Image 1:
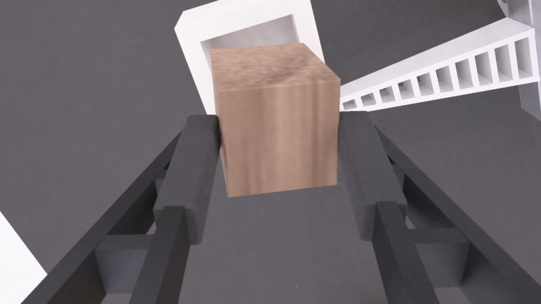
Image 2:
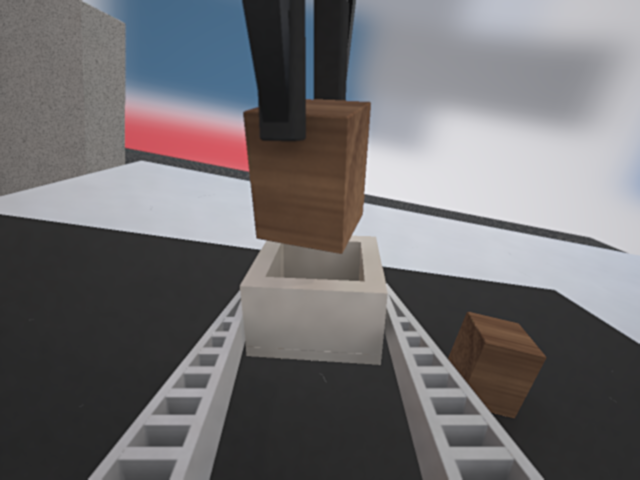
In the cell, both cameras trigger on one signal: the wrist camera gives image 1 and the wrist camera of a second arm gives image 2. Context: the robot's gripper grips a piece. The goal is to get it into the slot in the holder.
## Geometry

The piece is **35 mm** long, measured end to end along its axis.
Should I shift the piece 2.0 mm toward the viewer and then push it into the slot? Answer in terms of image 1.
Not yet. Tilt the piece's back end 7 degrees to the left, pivoting on its leading end. Roll it 14 degrees anticlockwise, as seen from its back end. Then make that move, and slide it straight in.
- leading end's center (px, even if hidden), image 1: [259, 90]
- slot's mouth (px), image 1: [259, 72]
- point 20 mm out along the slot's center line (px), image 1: [262, 96]
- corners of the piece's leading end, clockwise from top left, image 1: [211, 50], [301, 43], [301, 126], [218, 134]
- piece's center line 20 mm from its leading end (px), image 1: [270, 116]
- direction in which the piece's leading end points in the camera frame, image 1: [-0.17, -0.43, 0.89]
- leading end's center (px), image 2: [313, 226]
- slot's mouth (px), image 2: [318, 257]
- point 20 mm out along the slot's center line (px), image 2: [318, 196]
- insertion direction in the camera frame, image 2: [0.00, 0.92, 0.39]
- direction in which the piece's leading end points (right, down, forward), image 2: [0.00, 0.87, 0.49]
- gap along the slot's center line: 9.9 mm
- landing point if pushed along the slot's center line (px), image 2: [313, 255]
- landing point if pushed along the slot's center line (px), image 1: [257, 79]
